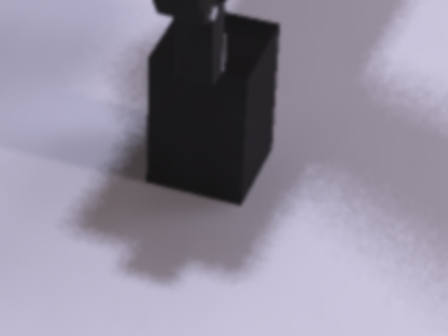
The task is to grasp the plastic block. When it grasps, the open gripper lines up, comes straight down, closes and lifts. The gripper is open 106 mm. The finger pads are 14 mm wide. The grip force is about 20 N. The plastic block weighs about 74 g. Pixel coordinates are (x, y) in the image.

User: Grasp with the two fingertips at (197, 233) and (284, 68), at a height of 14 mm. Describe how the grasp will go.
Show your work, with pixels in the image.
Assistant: Way in: clear.
The fingers overlap it by 44 mm from their tips.
Width at the pads: 36 mm
Once gripped, the pads press on it head-on.
Weight: about 74 g
Center of mass: (212, 104), 16 mm horizontally from the middle of where it's gripped
The pads can hold that.
Answer: It's held firmly, and lifts cleanly.
